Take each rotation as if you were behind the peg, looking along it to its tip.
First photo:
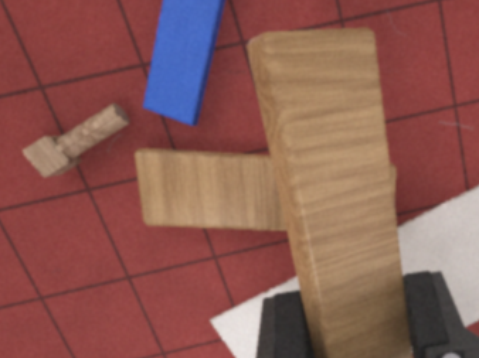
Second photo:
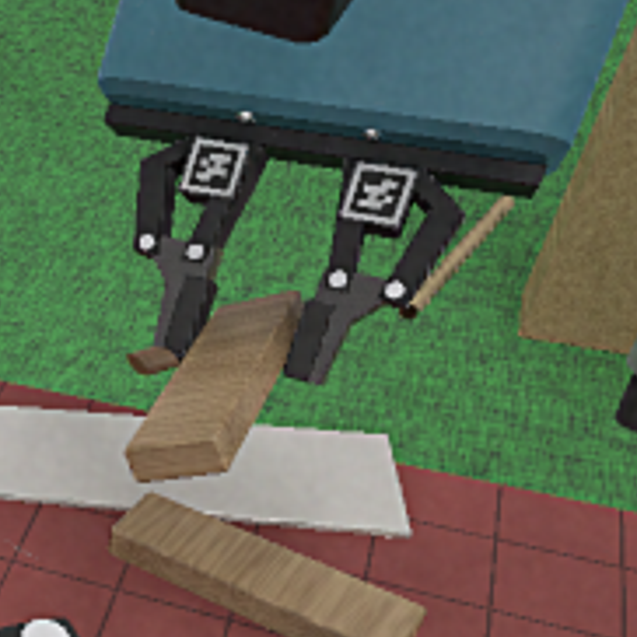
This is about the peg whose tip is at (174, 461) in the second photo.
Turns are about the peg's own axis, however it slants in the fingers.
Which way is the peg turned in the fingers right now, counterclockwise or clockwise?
clockwise
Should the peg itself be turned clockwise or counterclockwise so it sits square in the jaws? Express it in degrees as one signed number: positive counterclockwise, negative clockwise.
28.1
